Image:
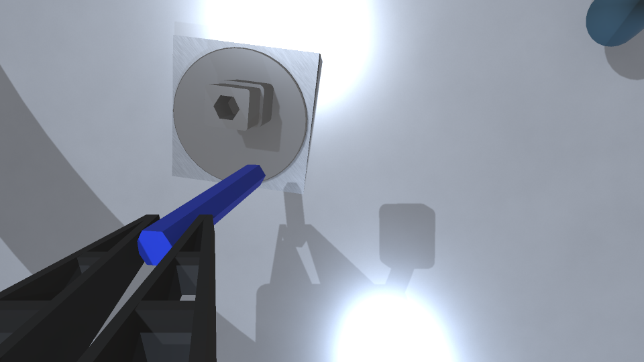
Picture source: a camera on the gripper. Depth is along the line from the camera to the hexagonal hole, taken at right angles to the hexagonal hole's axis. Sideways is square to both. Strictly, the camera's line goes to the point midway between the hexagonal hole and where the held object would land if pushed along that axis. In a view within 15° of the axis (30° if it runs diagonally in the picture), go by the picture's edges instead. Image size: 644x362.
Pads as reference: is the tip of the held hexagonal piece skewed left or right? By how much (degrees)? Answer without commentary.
Right, 9°
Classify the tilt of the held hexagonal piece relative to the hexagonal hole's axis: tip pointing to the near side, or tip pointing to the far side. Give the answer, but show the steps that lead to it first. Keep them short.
Tip at [254, 174]
50 mm back along its center line: [213, 205]
If it were straight, that would be at [223, 206]
The difference has a component of 7.7 px to the far side
At about 2.28 px/mm, that's 7.7 / 2.28 = 3.4 mm
Its rear end leans asin(3.4 / 50) = 4° that way, so its tip points to the near side
So: Near side
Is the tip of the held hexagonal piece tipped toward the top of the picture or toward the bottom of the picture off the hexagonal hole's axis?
Down
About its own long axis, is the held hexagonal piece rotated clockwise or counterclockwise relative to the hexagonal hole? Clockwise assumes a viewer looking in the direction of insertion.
Counterclockwise
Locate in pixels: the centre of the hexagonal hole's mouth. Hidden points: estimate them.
[226, 107]
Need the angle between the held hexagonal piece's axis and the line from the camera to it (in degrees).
24°
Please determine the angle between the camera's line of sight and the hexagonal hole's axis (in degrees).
19°
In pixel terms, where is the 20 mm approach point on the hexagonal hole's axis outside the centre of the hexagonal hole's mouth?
[213, 111]
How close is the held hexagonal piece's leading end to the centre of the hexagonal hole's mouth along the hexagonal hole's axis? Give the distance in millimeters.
10.6 mm
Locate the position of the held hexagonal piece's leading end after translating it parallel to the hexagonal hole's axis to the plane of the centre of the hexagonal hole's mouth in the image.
[258, 170]
